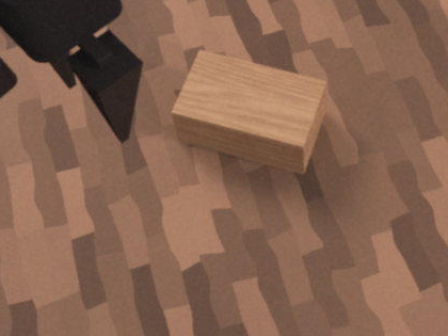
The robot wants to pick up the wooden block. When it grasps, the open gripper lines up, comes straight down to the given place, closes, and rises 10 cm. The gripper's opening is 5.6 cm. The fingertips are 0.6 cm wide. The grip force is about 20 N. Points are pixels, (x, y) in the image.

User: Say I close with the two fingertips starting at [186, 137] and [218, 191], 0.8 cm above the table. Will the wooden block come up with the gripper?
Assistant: No.
